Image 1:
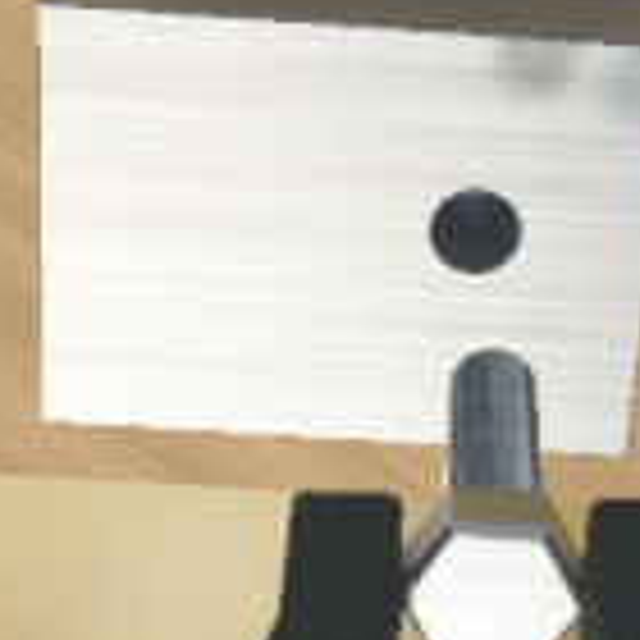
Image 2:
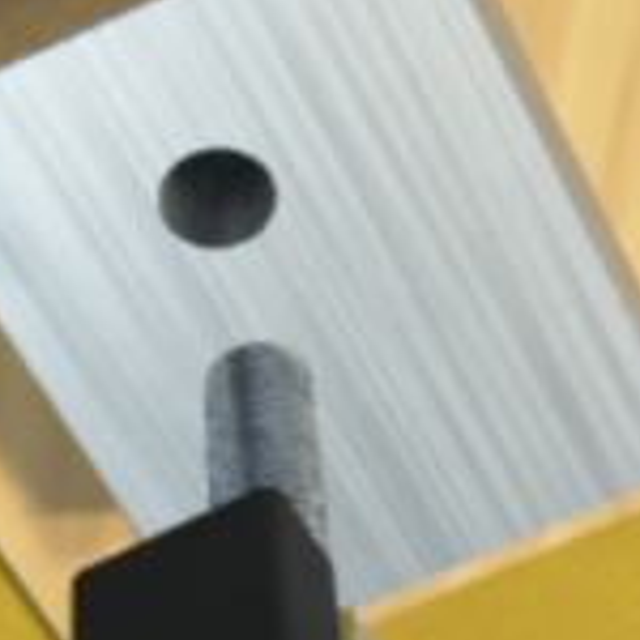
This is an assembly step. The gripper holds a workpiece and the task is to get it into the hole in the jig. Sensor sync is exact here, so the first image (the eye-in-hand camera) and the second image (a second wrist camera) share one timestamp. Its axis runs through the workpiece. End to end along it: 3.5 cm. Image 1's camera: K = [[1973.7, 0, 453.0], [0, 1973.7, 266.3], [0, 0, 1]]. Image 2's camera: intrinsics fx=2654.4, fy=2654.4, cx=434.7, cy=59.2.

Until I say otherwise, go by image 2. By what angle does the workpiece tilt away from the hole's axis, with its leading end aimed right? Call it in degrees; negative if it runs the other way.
0
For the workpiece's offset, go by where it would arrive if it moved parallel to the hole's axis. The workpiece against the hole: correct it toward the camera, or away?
away
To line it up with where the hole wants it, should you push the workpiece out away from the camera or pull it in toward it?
Push out
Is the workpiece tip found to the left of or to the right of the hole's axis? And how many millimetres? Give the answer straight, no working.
Right, 2 mm
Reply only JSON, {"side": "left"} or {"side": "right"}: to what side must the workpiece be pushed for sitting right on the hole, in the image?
{"side": "left"}
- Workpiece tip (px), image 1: (492, 385)
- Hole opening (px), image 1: (475, 231)
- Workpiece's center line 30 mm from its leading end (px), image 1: (492, 565)
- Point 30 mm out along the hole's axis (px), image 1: (483, 369)
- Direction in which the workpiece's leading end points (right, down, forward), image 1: [0.02, -0.40, 0.92]
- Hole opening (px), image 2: (217, 198)
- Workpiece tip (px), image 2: (259, 383)
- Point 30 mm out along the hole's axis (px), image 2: (234, 427)
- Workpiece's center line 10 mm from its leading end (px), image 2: (266, 476)
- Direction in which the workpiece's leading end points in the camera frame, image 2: [-0.10, -0.52, 0.85]
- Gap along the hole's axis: 28 mm
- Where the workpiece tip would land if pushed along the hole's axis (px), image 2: (241, 174)
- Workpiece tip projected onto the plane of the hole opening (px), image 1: (484, 256)
